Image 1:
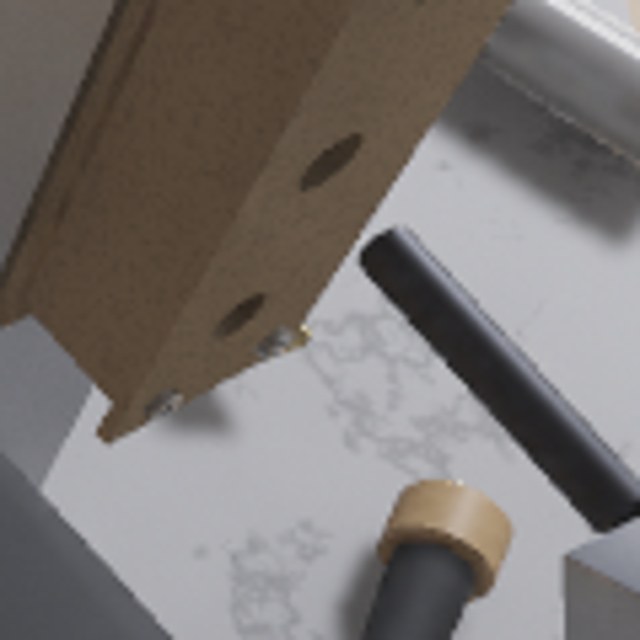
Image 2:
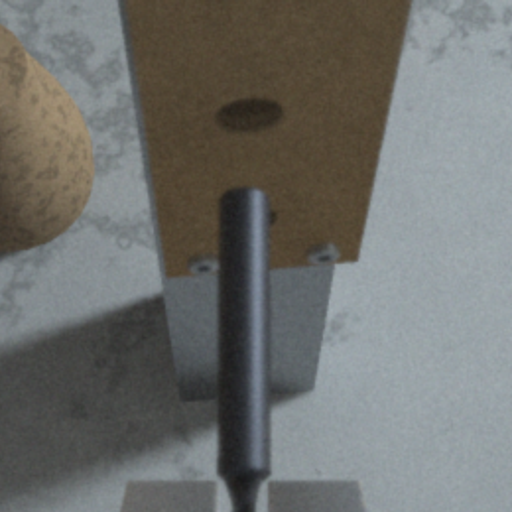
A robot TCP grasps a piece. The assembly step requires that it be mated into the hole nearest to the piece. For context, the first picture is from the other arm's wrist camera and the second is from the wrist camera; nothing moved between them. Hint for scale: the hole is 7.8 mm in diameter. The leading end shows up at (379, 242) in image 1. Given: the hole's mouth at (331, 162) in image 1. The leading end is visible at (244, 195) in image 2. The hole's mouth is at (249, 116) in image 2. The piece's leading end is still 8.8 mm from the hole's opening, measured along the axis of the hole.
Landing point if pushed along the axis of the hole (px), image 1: (313, 179)
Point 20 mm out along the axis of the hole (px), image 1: (486, 309)
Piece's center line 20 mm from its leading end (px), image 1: (525, 404)
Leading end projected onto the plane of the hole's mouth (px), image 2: (237, 125)
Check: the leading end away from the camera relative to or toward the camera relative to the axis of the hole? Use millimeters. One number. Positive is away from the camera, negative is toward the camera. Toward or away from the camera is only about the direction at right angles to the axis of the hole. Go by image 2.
1.9
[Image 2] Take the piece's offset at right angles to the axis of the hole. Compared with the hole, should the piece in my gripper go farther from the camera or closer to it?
It should go closer to the camera.
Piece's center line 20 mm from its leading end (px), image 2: (244, 364)
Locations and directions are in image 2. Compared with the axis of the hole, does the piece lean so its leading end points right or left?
Right
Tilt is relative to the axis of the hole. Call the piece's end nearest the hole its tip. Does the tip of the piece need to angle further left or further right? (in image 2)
Further left
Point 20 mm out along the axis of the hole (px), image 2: (266, 280)
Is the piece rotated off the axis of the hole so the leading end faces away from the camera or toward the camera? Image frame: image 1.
Away
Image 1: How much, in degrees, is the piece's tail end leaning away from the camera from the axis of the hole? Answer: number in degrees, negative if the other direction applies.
-4
